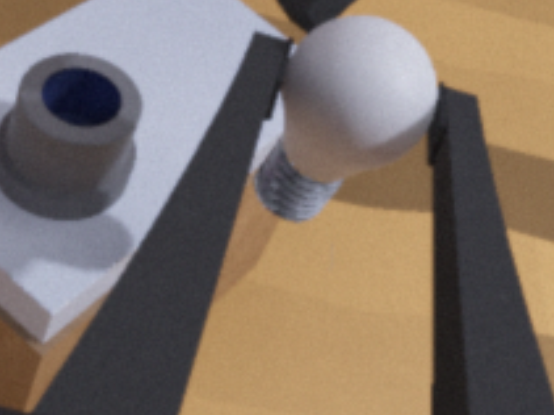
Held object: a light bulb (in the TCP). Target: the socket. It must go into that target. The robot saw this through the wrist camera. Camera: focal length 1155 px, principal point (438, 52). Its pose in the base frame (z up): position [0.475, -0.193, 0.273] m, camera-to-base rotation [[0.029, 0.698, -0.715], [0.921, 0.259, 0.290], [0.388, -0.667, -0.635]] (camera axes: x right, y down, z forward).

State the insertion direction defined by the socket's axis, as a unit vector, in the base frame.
[0.00, 0.00, -1.00]

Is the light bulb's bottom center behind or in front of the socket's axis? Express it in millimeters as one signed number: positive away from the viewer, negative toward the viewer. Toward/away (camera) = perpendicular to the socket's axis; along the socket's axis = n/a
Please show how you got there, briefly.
Bottom at (287, 192), socket at (82, 96)
Gap along the axis ≈ 7.8 mm
Pushed straight in, it lands at (274, 217)
Its miss has a component of 46.5 px toward the viewer
Scale that way ≈ 4.08 px/mm
Offset = 46.5 / 4.08 = 11.4 mm
Answer: -11.4

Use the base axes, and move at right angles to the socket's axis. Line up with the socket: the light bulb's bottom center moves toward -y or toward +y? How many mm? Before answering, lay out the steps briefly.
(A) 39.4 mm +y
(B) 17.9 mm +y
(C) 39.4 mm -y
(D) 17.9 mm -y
Move to the right ≈ -41.6 mm, along [0.16, 0.99, 0.00]
Move away from the viewer ≈ 11.4 mm, along [-0.99, 0.16, 0.00]
y: -41.6 × 0.99 + 11.4 × 0.16 = -39.4 mm
Answer: C

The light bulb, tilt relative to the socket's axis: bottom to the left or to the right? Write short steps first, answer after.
Bottom at (287, 192)
30 mm back along its center line: (359, 92)
If it were straight, that would be at (342, 86)
The difference has a component of 18.5 px to the right
At about 5.93 px/mm, that's 18.5 / 5.93 = 3.1 mm
Its upper end leans asin(3.1 / 30) = 6° that way, so its bottom points to the left
Answer: left

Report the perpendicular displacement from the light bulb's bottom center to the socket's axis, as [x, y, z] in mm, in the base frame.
[-17.9, -39.2, 0.0]

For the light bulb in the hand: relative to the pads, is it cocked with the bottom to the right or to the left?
left
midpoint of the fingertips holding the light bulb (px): (361, 78)
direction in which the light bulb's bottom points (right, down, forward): [-0.48, 0.63, 0.61]
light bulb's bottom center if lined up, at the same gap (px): (90, 69)
